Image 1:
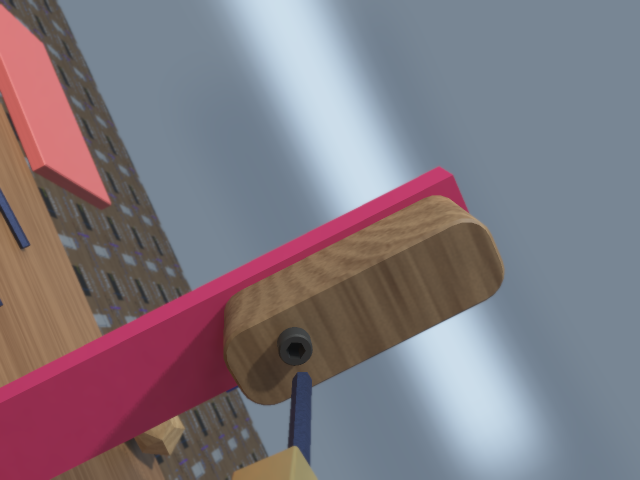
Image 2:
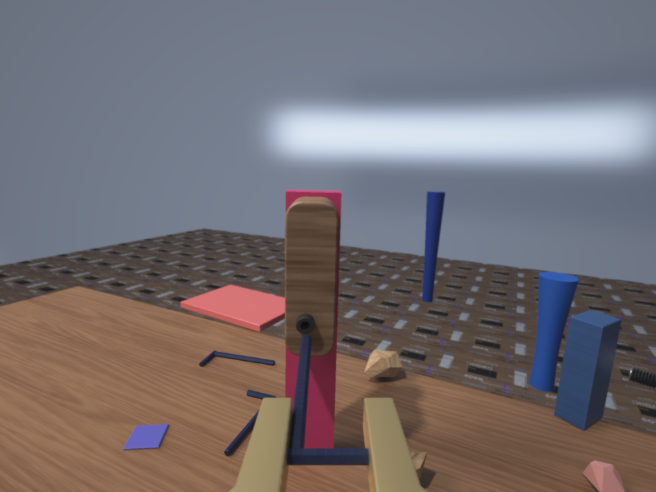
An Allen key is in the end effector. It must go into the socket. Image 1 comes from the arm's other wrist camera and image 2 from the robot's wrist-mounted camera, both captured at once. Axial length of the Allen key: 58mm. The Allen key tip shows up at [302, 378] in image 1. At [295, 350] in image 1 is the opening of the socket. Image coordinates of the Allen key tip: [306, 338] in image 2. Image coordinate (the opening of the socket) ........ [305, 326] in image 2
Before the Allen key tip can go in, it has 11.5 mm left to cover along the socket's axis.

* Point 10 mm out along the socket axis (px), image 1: [300, 370]

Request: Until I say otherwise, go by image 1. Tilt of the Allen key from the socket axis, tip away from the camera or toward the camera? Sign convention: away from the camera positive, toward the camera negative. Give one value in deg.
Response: -2

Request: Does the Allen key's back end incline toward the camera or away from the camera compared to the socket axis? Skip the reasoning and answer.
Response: Away
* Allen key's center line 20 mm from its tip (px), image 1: [299, 434]
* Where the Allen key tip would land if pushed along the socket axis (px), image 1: [297, 355]

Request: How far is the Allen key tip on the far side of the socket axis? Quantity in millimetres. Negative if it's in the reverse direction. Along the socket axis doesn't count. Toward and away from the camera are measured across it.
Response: 1.2
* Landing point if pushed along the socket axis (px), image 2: [307, 326]
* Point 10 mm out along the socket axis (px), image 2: [303, 336]
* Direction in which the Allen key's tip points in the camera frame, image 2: [0.00, -0.34, 0.94]
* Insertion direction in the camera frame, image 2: [-0.01, -0.21, 0.98]

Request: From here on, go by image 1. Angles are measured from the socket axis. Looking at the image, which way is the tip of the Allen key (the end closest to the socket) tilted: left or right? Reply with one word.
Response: right

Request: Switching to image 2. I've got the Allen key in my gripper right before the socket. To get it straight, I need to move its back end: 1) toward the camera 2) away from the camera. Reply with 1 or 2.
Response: 1

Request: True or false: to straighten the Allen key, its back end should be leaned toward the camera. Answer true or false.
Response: true
